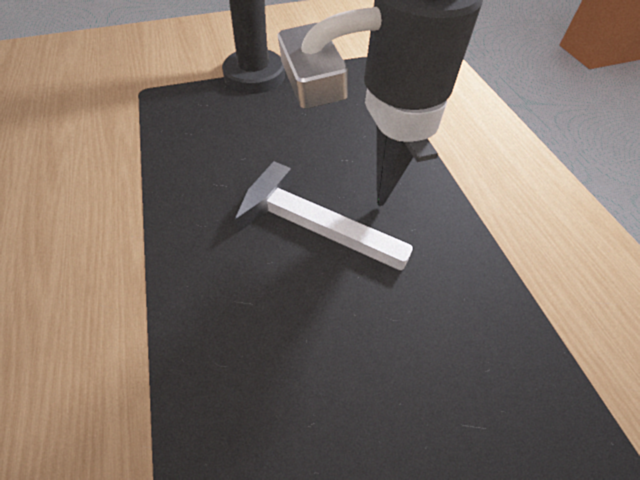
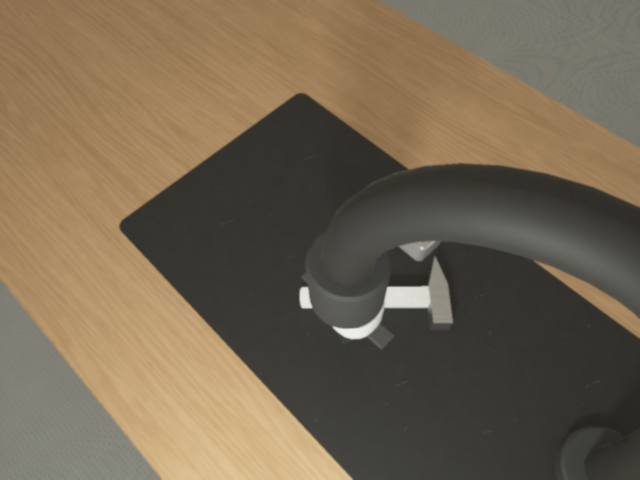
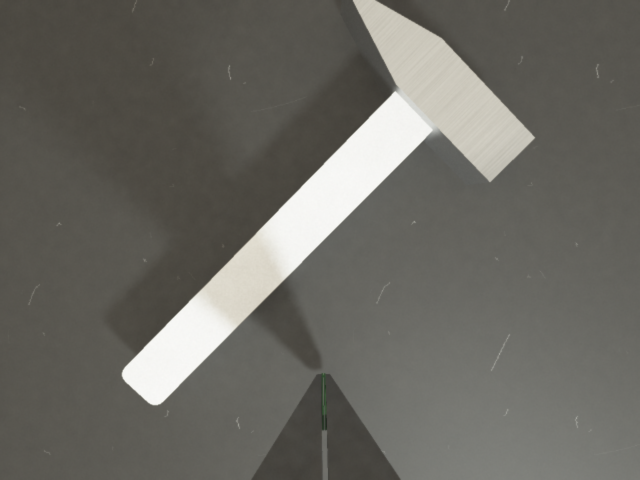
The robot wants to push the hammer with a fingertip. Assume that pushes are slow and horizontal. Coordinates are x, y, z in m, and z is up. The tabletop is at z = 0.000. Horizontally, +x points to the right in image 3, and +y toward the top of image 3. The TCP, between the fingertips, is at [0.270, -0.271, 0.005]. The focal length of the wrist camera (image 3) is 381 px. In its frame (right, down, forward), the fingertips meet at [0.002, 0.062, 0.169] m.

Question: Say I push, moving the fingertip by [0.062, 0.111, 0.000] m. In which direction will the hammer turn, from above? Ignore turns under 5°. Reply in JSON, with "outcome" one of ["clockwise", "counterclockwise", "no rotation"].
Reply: {"outcome": "counterclockwise"}

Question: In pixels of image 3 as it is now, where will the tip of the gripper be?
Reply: [472, 122]

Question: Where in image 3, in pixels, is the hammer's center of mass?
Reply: [418, 116]

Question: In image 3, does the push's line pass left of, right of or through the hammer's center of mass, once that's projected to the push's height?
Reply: Right of it

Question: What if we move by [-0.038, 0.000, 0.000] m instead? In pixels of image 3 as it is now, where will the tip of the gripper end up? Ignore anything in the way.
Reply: [236, 379]
